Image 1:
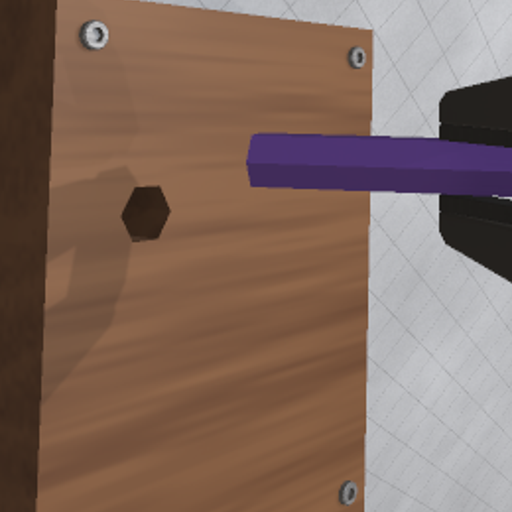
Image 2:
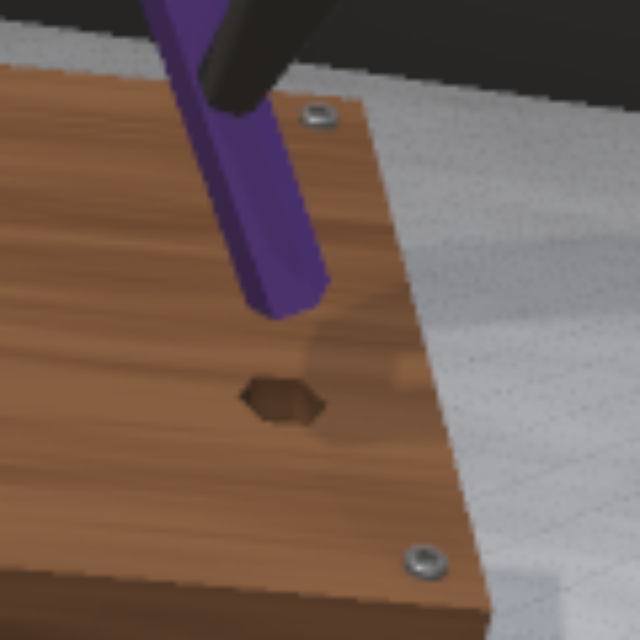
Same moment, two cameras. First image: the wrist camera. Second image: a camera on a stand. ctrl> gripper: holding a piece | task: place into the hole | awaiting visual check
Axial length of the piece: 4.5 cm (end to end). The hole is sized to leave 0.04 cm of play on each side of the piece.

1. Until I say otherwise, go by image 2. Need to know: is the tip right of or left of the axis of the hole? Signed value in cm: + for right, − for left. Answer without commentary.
-0.16
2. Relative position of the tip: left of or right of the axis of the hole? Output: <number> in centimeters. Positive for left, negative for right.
0.16
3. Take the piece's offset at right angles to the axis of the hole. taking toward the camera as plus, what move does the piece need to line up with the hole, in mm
-8.9 mm
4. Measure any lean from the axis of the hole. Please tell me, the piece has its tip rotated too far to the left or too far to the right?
Too far to the right.
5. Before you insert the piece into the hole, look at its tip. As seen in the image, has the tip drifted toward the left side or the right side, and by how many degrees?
The right side, 26 degrees
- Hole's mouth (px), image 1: (146, 213)
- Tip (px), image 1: (255, 159)
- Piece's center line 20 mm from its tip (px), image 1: (402, 164)
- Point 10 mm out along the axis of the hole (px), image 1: (194, 219)
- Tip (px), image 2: (289, 294)
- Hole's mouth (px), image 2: (282, 400)
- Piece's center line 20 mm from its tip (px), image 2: (229, 118)
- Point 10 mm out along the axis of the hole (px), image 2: (302, 314)
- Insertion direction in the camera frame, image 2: [-0.12, 0.83, 0.54]
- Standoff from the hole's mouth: 1.75 cm
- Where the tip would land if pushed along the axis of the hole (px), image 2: (254, 448)
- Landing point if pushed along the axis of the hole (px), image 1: (168, 154)
